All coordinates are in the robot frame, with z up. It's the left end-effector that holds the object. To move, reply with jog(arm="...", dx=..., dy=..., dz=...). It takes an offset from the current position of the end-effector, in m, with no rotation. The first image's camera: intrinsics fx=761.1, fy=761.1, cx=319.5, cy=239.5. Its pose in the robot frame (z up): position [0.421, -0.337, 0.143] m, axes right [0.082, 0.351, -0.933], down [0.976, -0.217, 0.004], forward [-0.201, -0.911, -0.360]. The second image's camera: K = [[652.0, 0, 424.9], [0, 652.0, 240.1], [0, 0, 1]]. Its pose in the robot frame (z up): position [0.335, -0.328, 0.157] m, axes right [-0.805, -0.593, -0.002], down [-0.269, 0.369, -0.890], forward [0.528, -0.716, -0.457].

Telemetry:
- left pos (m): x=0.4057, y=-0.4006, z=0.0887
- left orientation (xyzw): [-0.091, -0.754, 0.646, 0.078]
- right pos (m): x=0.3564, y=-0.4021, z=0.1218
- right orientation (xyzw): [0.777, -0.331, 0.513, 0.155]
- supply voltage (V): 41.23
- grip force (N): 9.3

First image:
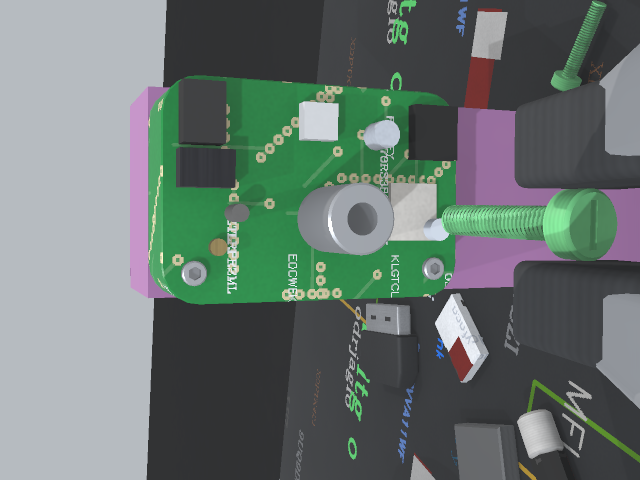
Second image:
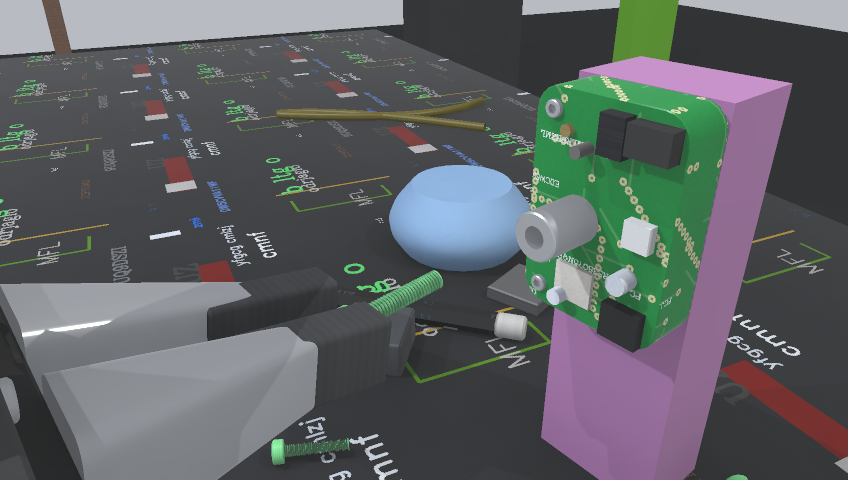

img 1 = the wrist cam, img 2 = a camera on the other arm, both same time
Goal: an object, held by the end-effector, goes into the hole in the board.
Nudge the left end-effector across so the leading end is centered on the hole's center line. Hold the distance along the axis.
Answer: jog(arm="left", dx=-0.0002, dy=0.0001, dz=0.0000)
